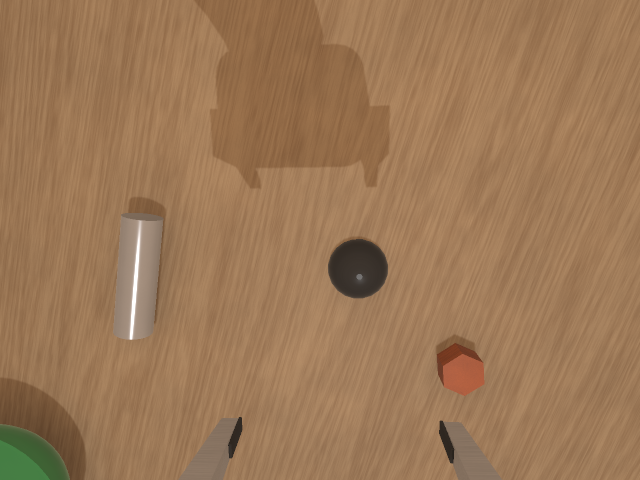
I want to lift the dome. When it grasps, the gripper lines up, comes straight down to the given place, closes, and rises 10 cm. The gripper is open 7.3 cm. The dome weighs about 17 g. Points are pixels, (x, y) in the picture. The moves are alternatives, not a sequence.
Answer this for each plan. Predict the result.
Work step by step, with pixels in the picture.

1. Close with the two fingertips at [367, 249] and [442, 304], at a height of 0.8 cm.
Way in: a finger hits the dome at [366, 253].
Answer: A finger hits the dome on the way in.

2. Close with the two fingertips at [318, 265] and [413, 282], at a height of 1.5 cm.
Way in: clear.
The fingers overlap it by 0.9 cm from their tips.
They meet a corner or a slope.
That's too steep for friction to hold.
Answer: It slips out of the fingers as they lift.
